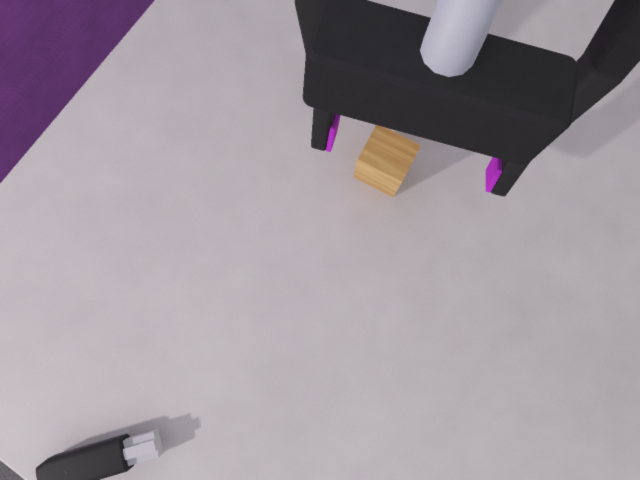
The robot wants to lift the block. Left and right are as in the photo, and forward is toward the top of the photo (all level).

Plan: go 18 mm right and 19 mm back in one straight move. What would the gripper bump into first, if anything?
The block
